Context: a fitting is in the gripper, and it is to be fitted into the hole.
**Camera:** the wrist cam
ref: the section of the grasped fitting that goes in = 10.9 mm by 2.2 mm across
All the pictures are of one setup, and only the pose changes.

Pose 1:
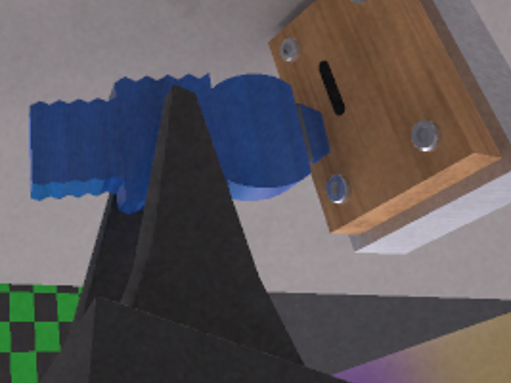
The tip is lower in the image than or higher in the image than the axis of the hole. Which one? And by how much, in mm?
8.1 mm lower
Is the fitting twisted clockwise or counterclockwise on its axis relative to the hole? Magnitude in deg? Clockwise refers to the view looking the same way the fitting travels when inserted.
10° clockwise
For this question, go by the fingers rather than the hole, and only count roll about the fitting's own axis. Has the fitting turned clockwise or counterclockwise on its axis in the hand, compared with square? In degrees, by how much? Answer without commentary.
29° clockwise
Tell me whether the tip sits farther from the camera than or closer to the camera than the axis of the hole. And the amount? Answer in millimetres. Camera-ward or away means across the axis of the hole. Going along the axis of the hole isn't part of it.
0.3 mm closer
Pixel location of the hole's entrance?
[331, 87]
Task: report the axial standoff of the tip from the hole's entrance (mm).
0.6

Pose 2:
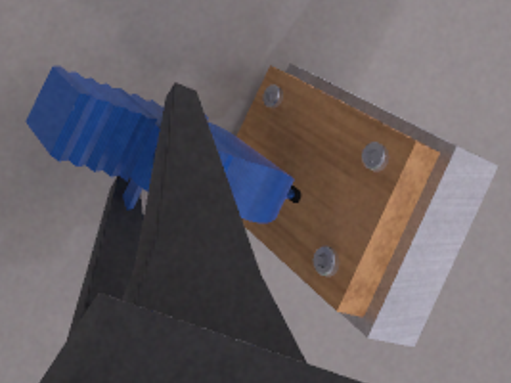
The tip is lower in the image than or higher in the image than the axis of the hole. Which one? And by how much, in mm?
0.2 mm lower
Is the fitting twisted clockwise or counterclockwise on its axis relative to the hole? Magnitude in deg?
0°
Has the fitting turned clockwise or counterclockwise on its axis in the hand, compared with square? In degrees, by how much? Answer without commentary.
22° counterclockwise
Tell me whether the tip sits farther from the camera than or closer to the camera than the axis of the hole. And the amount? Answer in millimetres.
0.1 mm closer
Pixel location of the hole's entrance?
[281, 185]
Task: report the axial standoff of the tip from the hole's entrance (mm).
0.2

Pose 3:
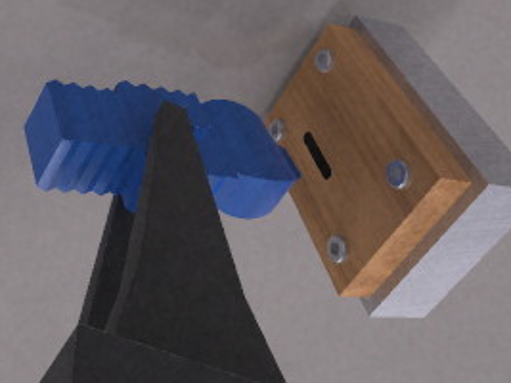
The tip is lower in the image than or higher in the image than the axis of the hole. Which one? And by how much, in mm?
2.3 mm lower
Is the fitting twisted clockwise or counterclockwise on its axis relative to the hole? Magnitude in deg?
2° counterclockwise
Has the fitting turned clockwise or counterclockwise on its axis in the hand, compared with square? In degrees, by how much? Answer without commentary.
0°
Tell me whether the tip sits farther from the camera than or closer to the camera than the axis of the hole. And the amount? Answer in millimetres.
1.3 mm farther
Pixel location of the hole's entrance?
[316, 154]
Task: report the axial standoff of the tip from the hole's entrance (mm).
5.1

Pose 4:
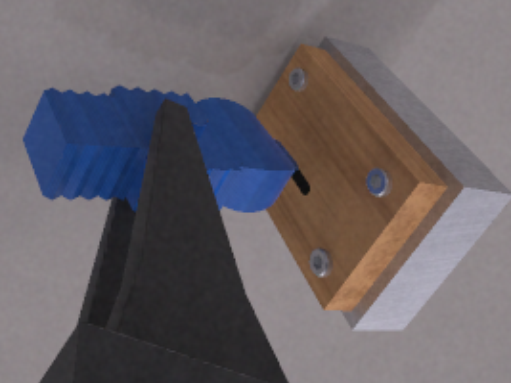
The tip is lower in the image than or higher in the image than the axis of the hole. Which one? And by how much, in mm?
2.9 mm higher
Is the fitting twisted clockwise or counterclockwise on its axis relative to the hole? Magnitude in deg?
1° counterclockwise
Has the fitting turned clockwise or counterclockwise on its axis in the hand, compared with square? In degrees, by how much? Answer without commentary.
5° counterclockwise
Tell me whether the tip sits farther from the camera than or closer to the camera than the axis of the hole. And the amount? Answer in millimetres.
1.8 mm closer
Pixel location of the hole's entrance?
[294, 172]
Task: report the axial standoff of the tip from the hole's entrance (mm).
4.0

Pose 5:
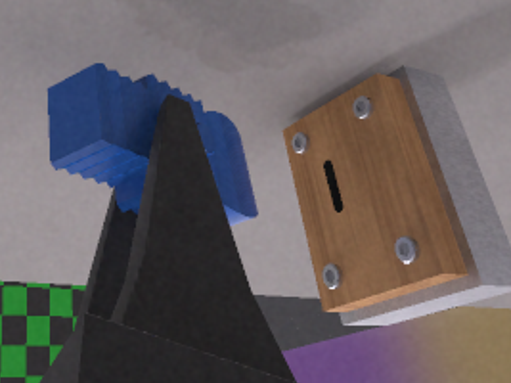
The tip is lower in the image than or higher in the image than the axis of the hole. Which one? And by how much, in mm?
2.3 mm lower
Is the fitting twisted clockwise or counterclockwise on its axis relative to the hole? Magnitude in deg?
3° counterclockwise
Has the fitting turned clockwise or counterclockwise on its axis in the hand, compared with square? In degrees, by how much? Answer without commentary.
21° clockwise
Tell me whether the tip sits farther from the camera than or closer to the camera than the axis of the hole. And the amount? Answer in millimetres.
2.5 mm farther
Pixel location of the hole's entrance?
[333, 185]
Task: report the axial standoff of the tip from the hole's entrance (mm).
21.3

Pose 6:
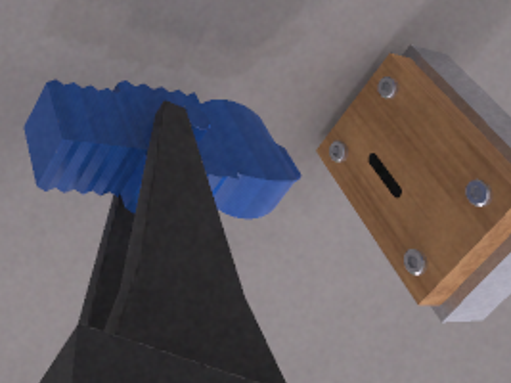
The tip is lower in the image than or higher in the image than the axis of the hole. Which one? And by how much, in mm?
0.0 mm
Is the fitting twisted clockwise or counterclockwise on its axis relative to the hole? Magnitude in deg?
0°
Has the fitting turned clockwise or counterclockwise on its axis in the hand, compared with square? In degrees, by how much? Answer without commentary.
0°
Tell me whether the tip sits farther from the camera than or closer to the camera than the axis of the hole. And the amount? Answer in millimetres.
0.0 mm
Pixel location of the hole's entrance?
[384, 174]
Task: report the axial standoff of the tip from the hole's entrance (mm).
26.9

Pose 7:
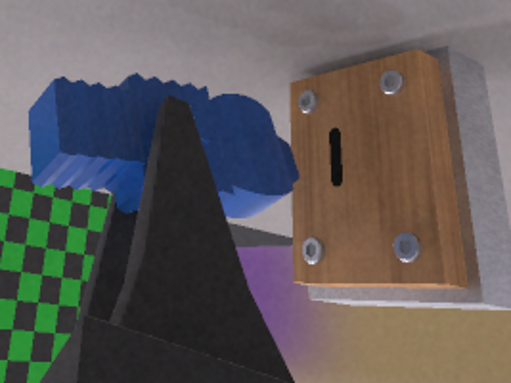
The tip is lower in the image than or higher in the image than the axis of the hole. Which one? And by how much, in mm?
3.4 mm lower
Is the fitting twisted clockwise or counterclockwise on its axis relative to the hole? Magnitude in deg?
18° counterclockwise
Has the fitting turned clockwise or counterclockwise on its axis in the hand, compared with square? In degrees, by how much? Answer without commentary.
17° clockwise
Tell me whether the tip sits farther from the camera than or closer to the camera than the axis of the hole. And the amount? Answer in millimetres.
4.2 mm farther
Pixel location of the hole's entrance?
[335, 156]
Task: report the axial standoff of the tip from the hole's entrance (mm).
6.9

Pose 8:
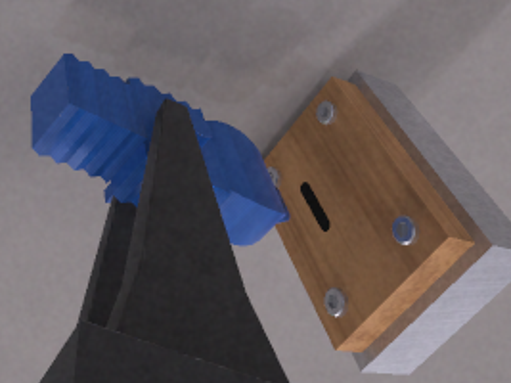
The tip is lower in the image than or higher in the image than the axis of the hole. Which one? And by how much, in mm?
1.0 mm lower
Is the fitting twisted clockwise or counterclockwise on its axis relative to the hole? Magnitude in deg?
0°
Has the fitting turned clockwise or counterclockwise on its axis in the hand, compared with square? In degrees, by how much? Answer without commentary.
1° counterclockwise
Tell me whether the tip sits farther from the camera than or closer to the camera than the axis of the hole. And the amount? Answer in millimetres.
1.0 mm closer
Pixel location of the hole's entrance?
[314, 205]
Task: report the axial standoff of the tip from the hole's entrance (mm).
9.7
